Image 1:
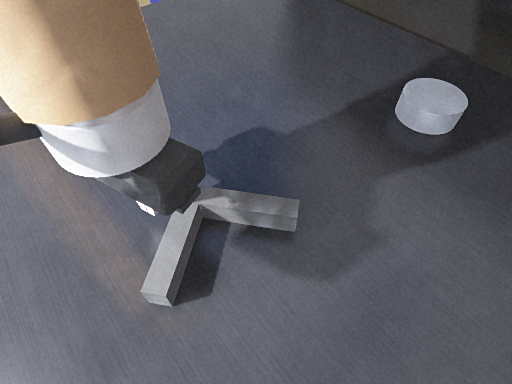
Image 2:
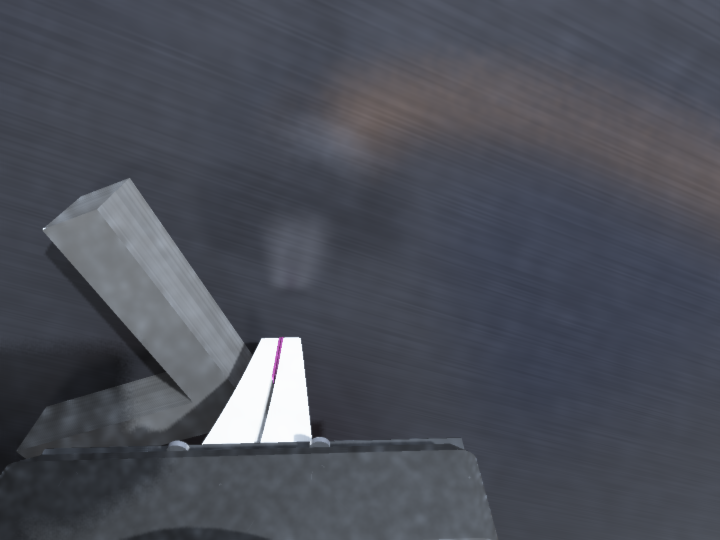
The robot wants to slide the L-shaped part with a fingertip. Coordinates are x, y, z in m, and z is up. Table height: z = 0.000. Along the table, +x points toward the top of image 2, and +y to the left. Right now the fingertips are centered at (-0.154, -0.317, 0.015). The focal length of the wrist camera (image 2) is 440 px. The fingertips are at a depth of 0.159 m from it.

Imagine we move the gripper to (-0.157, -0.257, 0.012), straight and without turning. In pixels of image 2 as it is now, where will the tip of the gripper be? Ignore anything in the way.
(119, 345)

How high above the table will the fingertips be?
0.012 m

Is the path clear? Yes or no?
No
